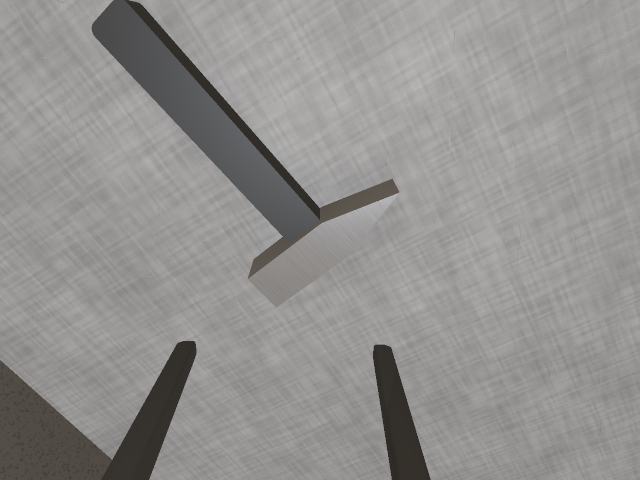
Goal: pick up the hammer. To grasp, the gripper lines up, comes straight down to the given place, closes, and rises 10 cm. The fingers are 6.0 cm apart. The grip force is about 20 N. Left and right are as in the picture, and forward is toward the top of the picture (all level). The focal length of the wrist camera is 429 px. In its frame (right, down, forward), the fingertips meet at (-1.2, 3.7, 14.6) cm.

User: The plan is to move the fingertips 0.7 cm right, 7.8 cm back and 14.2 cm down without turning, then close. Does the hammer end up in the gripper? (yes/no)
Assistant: no

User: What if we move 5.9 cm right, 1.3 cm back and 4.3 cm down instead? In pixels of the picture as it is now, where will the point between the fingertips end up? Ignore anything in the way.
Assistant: (427, 309)

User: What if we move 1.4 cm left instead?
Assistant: (242, 349)

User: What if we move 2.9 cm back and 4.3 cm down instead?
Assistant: (294, 339)

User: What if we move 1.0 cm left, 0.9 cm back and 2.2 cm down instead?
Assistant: (265, 331)
